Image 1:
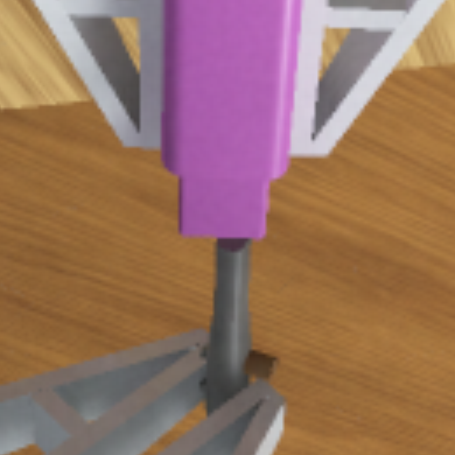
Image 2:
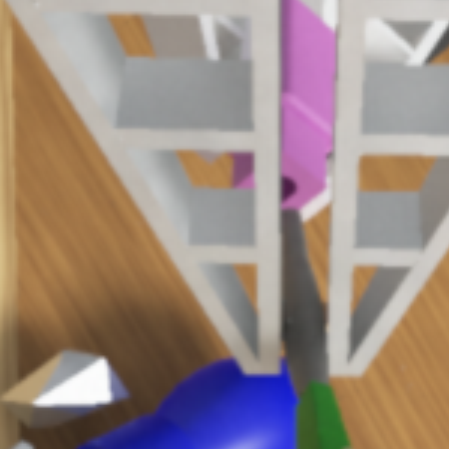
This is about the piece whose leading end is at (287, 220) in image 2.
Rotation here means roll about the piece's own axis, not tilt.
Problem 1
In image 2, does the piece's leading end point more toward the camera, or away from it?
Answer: away

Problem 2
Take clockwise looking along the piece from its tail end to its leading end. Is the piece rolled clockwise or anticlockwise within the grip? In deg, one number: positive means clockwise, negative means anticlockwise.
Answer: 23

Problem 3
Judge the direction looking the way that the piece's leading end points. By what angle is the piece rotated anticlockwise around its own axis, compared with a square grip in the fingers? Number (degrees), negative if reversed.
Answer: -23

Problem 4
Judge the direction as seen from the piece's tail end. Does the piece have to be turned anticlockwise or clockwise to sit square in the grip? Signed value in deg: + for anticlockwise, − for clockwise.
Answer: 23

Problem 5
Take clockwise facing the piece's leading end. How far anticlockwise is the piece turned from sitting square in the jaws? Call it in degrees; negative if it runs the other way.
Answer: 23
